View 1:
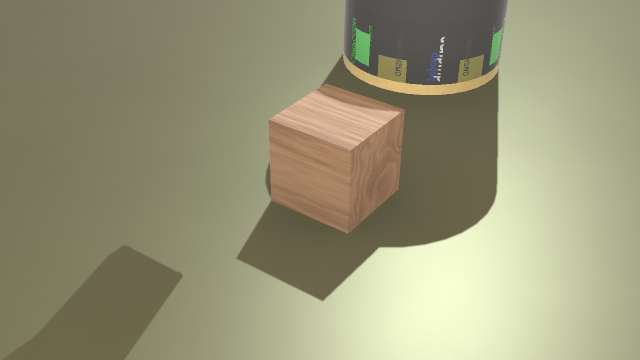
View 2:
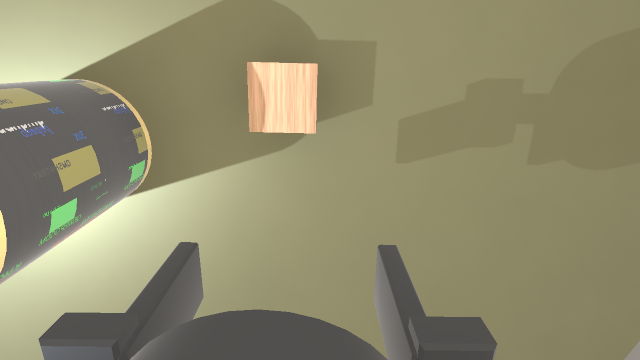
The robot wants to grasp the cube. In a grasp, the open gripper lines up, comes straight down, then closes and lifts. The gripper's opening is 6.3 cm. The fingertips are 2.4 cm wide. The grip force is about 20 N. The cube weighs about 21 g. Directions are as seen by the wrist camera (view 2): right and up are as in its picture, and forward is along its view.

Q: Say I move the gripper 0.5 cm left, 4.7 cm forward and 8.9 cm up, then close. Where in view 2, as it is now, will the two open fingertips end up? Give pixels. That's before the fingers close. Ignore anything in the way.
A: (224, 65) and (350, 67)

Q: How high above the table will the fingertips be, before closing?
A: 2.1 cm

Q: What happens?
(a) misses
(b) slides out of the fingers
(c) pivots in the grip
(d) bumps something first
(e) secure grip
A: e

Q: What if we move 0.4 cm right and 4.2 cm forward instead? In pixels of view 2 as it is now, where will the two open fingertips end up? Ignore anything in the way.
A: (239, 247) and (370, 249)
